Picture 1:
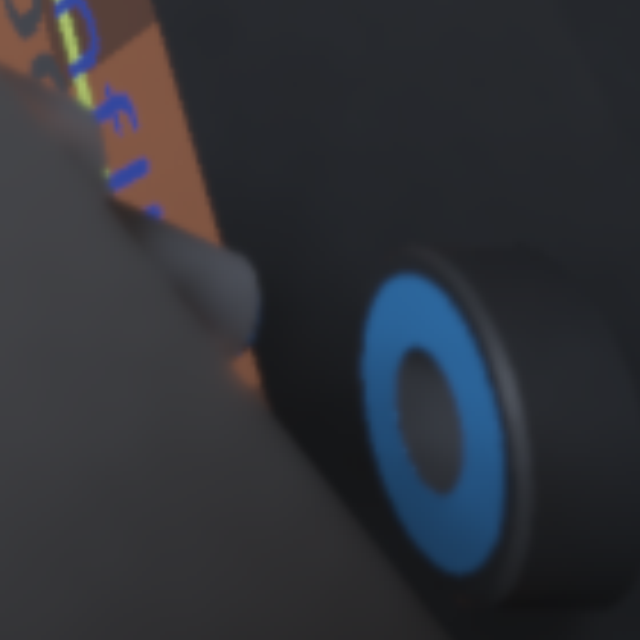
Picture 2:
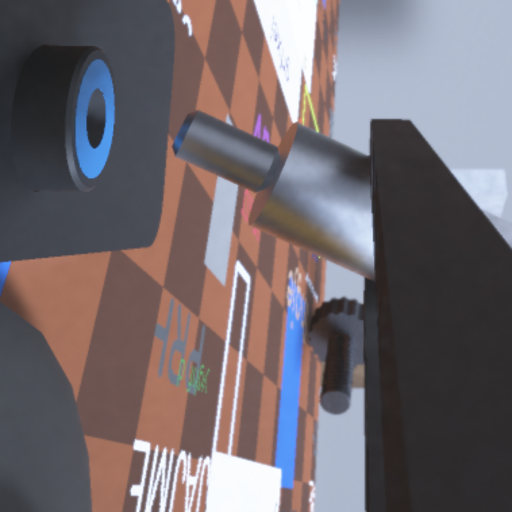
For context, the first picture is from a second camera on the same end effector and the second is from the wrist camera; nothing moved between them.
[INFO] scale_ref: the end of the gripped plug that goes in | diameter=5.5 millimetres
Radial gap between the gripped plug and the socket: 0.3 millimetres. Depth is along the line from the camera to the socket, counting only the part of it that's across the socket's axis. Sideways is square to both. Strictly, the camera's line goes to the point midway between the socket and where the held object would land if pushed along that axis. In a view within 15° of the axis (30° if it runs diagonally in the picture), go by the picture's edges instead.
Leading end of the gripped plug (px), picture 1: [233, 319]
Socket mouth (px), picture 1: [428, 419]
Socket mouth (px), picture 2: [96, 118]
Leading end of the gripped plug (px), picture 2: [180, 129]
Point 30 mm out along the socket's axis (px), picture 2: [393, 123]
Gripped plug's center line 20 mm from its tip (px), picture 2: [346, 206]
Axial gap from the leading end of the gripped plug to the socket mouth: 7.7 mm
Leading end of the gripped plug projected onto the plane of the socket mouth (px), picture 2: [108, 128]
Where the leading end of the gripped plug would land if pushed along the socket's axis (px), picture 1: [399, 321]
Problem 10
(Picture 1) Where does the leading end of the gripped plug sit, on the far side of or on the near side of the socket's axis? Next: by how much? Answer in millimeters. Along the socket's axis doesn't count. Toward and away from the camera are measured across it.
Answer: Far side, 1.3 mm
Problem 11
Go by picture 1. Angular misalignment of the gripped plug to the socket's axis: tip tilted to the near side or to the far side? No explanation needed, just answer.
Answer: Far side
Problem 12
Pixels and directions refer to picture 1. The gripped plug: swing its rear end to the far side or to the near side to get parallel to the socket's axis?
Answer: Far side
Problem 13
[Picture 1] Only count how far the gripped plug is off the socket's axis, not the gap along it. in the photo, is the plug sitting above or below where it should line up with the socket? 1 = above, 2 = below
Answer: 1
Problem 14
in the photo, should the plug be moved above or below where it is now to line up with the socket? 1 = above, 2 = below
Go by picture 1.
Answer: 2
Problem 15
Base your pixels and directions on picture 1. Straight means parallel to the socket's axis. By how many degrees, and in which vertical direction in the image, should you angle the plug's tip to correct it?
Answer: 20.4° up
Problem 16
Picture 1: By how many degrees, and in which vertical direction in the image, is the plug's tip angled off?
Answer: 20.4° down
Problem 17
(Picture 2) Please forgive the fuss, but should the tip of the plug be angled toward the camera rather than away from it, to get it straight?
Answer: No
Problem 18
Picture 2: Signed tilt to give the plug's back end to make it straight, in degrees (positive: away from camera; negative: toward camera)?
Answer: -9.9°
